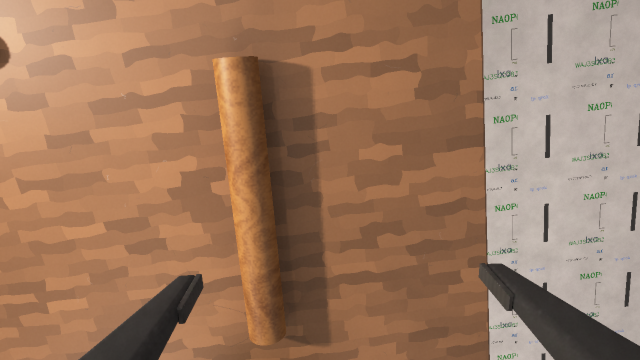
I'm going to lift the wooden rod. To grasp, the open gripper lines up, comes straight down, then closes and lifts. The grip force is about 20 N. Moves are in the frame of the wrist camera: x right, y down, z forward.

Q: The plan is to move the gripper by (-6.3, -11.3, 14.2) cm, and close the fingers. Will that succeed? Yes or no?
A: Yes

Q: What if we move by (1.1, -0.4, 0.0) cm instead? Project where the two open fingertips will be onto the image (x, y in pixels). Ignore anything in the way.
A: (237, 268) and (512, 257)

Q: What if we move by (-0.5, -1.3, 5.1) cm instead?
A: (225, 222) and (422, 214)

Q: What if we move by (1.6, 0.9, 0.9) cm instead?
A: (258, 298) and (515, 288)
